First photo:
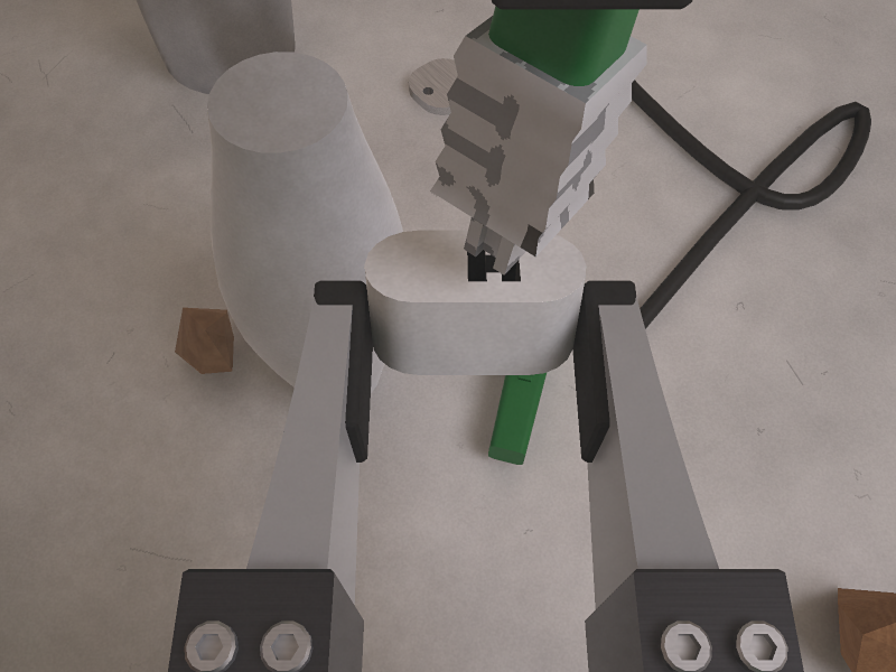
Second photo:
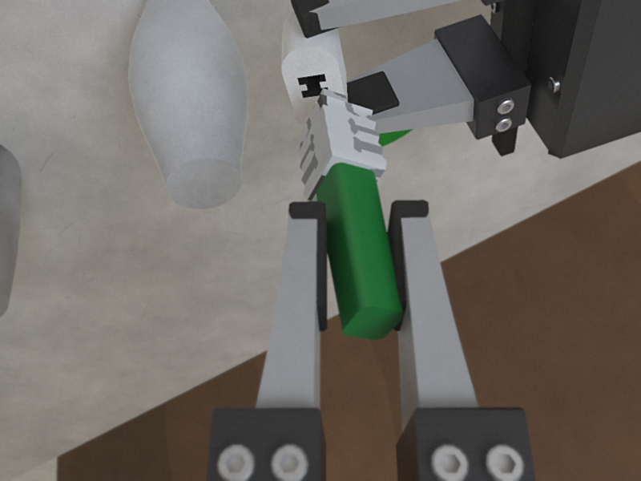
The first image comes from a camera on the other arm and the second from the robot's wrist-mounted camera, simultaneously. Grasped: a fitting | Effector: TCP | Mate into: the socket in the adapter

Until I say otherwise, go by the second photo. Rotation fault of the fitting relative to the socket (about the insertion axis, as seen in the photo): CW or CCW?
CW

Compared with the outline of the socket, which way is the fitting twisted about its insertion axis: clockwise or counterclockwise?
It's twisted clockwise.

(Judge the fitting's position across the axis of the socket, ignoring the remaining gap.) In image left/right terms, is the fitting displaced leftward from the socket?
No

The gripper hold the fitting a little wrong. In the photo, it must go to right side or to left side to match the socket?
Left side

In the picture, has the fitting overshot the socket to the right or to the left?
It has overshot to the right.

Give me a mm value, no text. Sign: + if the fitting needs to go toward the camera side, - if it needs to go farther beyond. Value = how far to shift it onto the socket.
-0.8

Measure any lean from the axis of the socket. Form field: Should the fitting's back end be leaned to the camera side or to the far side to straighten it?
The back end should be leaned 9.3° to the far side.

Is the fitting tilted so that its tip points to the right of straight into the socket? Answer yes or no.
no

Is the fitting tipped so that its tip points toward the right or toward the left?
Its tip points toward the left.

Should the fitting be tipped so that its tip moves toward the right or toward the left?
Its tip should move toward the right.

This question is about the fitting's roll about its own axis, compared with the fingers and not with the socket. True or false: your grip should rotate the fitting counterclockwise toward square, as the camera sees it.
True
